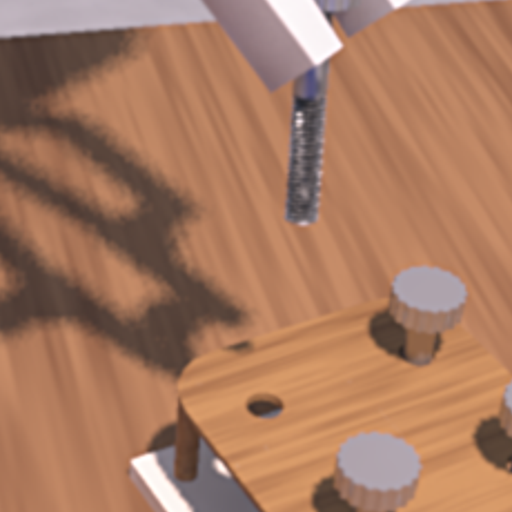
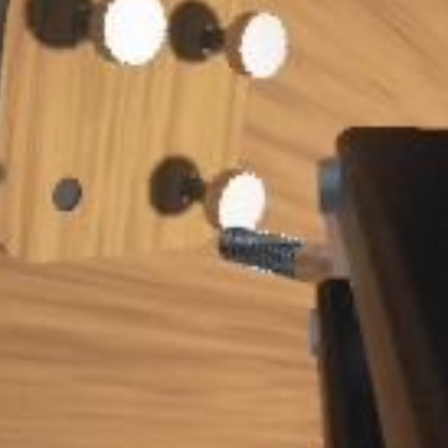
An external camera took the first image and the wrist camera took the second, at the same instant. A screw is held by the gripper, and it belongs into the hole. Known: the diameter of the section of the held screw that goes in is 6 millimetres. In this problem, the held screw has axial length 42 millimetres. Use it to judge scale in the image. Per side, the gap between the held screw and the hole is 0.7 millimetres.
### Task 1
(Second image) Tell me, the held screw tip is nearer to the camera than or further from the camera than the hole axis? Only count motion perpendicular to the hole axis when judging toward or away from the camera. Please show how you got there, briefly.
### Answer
The second image: leading end at (232, 242), hole at (67, 194)
The first image: leading end at (301, 220), hole at (264, 405)
Let g be the gap along the axis, d the offset away from the second image's camera, and s the offset downward in the second image
s ≈ -2.1 mm
In the second image it looks 28.3 mm out along the axis: 0.59 g + 0.81 d + 0.01 s = 28.3
In the first image it looks 32.3 mm out along the axis: 0.74 g - 0.64 d - 0.19 s = 32.3
Solving: g = 45.0 mm, d = 2.2 mm
=> Further
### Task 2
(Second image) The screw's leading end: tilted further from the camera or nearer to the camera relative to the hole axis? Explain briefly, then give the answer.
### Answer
Leading end at (232, 242)
20 mm back along its center line: (301, 260)
If it were straight, that would be at (325, 275)
The difference has a component of 23.2 px nearer to the camera
At about 3.9 px/mm, that's 23.2 / 3.9 = 5.9 mm
Its tail end leans asin(5.9 / 20) = 17° that way, so its leading end points further from the camera
=> Further
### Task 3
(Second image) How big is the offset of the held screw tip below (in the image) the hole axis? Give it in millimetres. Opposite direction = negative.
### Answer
-2.1
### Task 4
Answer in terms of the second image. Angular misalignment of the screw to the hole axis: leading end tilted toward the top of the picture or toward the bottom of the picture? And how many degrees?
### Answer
2 degrees down
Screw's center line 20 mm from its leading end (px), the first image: (309, 105)
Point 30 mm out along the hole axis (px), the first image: (278, 281)
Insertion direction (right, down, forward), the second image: [-0.72, -0.24, 0.65]
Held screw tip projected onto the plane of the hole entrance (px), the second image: (79, 188)
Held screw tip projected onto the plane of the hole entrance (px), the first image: (278, 412)
